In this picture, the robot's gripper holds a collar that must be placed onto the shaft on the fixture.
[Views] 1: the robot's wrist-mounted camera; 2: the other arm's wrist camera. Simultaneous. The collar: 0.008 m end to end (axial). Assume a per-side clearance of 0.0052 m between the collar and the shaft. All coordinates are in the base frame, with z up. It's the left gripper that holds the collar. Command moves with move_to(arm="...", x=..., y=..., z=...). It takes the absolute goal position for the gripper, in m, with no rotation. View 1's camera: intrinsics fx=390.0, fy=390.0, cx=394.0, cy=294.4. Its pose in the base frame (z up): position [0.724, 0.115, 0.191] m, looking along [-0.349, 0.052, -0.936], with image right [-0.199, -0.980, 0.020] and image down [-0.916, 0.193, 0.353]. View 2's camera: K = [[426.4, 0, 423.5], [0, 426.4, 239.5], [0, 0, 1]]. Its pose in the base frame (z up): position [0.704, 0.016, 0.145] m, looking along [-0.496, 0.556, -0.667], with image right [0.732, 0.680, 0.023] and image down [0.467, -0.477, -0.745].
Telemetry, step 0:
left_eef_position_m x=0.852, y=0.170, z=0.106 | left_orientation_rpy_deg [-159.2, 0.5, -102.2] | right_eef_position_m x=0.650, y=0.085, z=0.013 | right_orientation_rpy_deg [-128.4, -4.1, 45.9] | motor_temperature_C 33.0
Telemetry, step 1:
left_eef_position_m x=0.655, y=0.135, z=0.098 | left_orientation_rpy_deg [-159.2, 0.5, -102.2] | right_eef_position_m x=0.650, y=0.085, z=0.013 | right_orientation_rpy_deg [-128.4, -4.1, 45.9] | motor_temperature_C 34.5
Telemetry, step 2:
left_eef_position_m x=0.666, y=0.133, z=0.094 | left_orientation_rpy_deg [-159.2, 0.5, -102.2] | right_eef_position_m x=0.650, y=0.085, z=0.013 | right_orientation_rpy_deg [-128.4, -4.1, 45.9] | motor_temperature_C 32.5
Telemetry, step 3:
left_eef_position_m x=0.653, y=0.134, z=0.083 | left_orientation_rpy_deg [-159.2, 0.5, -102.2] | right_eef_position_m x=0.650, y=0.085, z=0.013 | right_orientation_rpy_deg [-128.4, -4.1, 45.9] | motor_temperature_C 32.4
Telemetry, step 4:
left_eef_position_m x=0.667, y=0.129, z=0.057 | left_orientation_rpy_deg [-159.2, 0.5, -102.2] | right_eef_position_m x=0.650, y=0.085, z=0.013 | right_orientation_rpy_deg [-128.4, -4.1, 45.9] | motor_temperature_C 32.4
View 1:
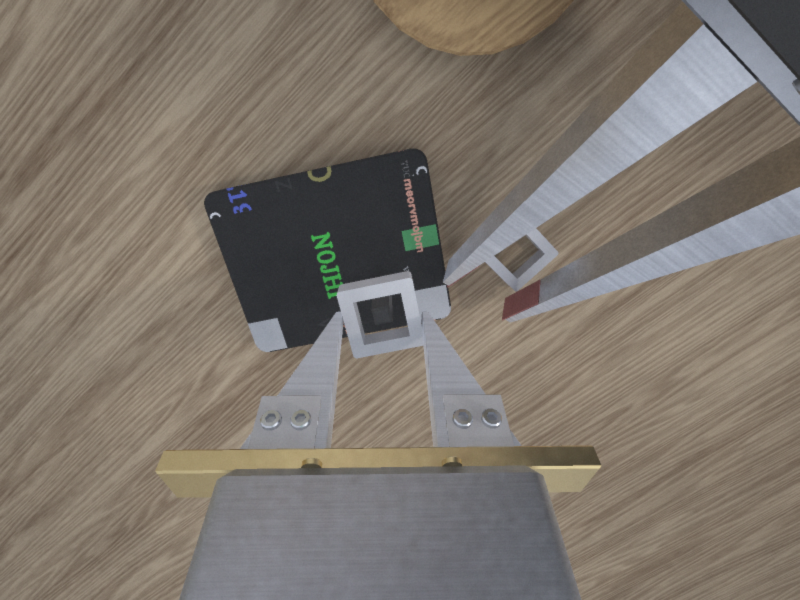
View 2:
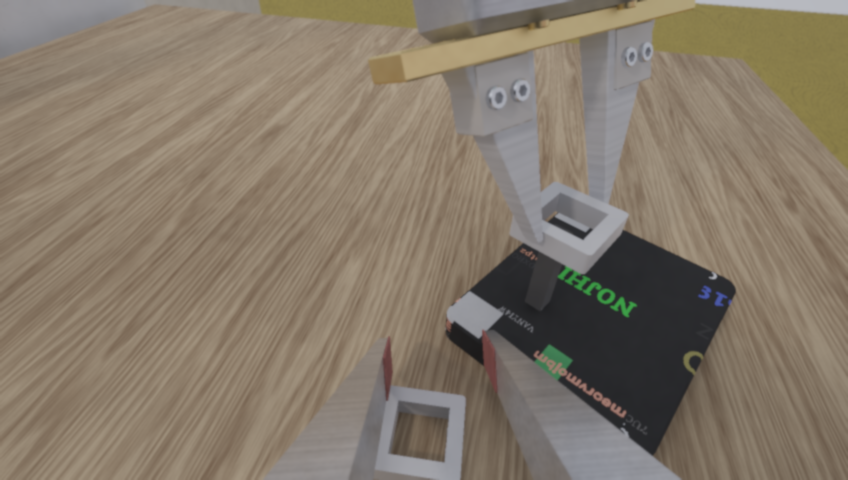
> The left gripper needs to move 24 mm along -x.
move_to(arm="left", x=0.643, y=0.129, z=0.057)
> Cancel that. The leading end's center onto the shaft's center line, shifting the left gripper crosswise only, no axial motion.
move_to(arm="left", x=0.665, y=0.129, z=0.057)
